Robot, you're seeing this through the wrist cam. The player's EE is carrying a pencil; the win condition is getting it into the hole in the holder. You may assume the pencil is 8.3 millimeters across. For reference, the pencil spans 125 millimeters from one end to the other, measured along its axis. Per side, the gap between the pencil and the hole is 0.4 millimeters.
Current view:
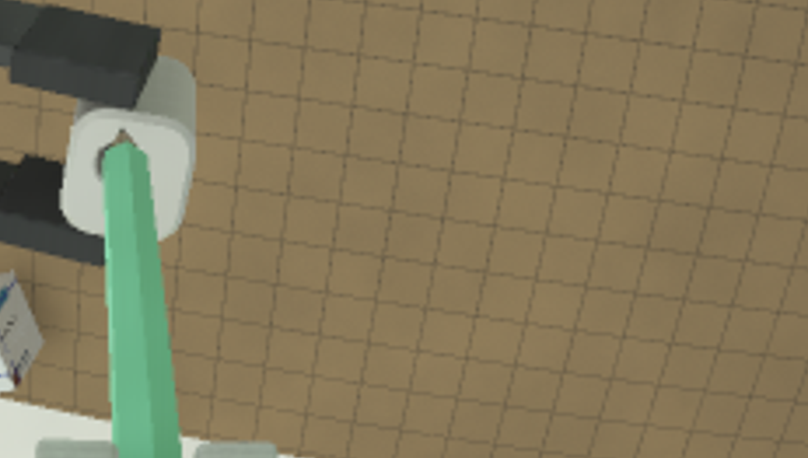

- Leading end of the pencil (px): (122, 130)
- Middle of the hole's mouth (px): (120, 164)
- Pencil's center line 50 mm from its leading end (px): (132, 265)
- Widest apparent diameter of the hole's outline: 49 px
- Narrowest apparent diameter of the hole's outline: 44 px
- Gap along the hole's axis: 2.3 mm
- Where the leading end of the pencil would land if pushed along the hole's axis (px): (122, 124)
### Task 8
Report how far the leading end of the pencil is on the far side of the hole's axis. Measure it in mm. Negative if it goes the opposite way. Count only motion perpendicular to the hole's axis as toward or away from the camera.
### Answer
-8.2
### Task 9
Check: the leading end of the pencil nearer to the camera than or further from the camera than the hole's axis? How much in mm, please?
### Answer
Nearer, 8.2 mm
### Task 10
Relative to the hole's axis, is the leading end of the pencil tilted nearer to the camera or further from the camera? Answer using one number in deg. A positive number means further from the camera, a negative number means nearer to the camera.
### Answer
3.0
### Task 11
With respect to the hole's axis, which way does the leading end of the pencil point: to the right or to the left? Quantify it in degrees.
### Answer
Left, 4.0°
